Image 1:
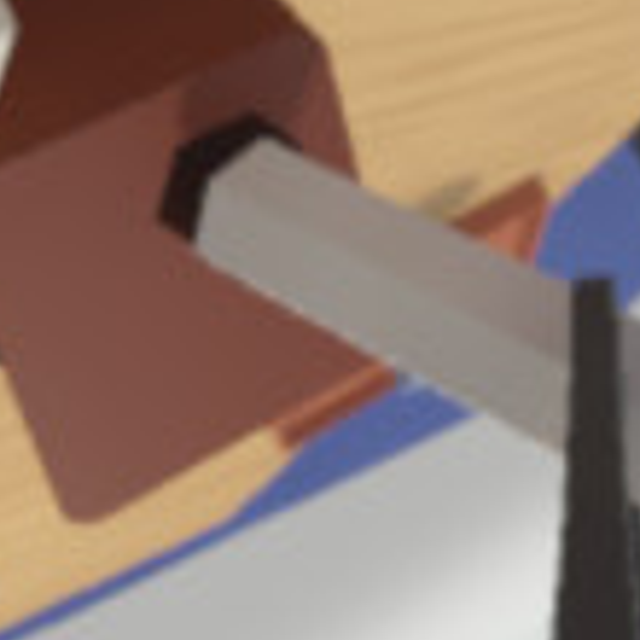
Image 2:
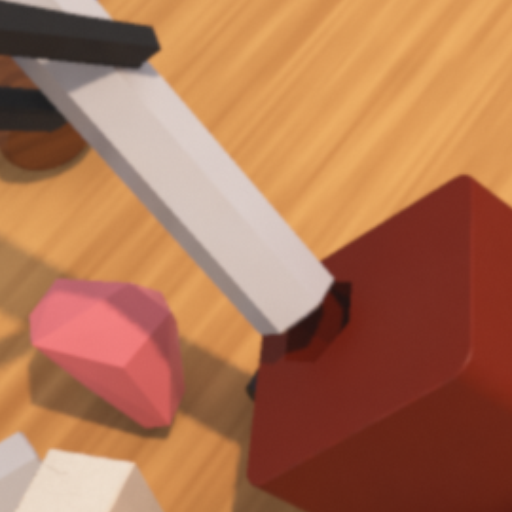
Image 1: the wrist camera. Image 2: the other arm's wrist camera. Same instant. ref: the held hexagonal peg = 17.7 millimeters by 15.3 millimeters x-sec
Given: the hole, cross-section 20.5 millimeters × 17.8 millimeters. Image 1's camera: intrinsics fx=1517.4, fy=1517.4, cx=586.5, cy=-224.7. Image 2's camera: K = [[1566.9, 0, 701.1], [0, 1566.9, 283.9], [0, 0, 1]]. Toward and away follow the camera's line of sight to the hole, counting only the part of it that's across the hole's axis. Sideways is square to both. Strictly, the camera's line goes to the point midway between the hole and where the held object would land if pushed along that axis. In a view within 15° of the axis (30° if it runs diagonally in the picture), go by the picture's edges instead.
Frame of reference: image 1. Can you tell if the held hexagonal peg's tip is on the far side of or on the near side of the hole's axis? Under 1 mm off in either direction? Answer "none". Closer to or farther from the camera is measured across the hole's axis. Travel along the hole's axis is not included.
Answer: none
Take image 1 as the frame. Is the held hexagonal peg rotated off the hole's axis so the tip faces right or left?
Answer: Left
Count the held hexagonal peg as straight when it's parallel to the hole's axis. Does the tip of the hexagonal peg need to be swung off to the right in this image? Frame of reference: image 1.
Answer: Yes.
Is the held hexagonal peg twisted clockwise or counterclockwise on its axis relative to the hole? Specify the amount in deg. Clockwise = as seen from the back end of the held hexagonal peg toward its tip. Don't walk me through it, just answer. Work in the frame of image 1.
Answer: Clockwise, 1 deg
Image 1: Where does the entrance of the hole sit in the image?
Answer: (231, 182)
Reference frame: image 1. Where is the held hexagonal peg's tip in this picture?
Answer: (245, 205)
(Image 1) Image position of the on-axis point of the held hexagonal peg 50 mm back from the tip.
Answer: (568, 373)
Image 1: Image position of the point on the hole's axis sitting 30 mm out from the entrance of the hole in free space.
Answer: (328, 317)
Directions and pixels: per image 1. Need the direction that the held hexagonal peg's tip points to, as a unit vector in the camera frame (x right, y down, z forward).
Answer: [-0.81, -0.20, 0.55]
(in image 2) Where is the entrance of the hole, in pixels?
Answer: (318, 321)
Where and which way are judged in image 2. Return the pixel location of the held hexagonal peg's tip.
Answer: (298, 308)
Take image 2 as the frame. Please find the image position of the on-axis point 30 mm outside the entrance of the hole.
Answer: (195, 245)
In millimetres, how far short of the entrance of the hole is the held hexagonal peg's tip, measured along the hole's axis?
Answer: 5.2 mm
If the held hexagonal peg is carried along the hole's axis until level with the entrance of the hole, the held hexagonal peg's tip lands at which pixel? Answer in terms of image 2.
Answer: (318, 321)
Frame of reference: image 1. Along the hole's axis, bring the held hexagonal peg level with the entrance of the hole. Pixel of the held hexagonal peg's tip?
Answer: (230, 184)
